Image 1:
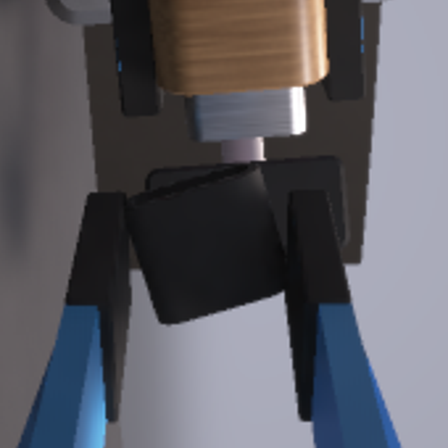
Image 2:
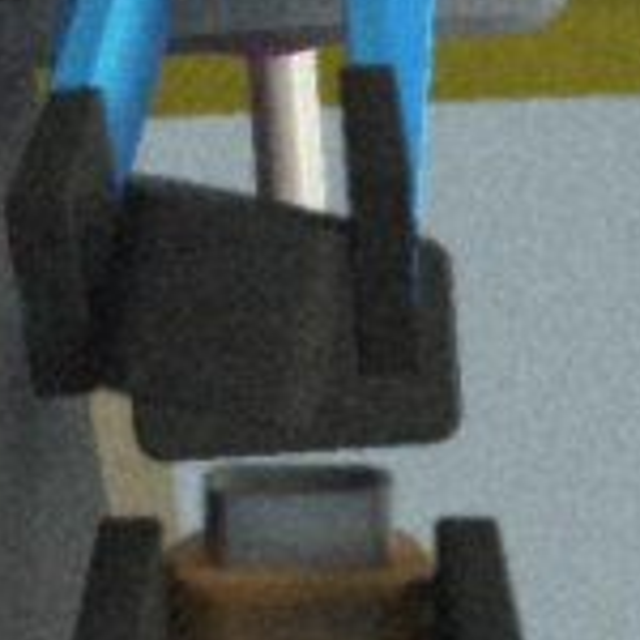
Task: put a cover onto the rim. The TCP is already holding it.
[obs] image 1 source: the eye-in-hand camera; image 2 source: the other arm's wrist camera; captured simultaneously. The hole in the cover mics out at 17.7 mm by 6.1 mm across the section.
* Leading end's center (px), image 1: (188, 184)
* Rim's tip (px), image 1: (246, 131)
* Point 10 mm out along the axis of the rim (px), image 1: (251, 194)
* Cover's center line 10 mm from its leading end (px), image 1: (208, 248)
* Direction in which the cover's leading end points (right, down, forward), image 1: [-0.29, -0.94, -0.16]
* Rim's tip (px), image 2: (298, 478)
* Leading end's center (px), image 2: (199, 398)
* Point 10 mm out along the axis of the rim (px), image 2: (298, 376)
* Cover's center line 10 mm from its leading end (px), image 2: (221, 291)
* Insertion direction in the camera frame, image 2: [0.00, 0.89, 0.46]
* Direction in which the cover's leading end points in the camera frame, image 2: [-0.21, 0.94, 0.28]
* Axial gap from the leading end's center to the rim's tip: 6 mm
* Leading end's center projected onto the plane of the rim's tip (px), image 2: (201, 455)
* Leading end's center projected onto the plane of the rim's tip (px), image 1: (185, 147)
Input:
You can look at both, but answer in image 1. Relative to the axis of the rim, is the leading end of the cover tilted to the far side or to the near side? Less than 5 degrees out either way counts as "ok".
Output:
Far side
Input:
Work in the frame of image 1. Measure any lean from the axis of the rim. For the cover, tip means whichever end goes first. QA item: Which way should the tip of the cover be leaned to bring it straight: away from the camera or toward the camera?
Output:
The tip should be leaned 11° toward the camera.
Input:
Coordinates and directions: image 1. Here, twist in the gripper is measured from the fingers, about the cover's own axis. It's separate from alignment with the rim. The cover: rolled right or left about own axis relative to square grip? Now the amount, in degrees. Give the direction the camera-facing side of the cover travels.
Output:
1 degree right
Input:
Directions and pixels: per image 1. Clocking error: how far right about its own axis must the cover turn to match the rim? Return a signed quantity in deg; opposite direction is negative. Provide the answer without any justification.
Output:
-3
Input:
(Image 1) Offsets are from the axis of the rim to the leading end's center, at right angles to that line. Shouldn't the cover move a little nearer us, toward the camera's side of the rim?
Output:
No
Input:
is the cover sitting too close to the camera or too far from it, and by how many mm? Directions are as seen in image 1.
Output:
too close to the camera, 4 mm
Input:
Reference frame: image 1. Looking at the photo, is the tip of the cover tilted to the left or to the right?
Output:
To the left.
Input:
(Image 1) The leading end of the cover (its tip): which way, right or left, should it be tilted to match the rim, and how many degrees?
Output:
Right, 12°
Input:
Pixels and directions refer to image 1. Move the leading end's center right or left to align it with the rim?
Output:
Right
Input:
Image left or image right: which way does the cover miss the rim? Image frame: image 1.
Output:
Image left
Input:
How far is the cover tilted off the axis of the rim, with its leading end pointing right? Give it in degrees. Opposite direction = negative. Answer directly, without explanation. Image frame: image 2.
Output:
-13
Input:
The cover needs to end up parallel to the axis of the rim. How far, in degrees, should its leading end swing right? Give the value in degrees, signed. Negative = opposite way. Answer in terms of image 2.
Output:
13
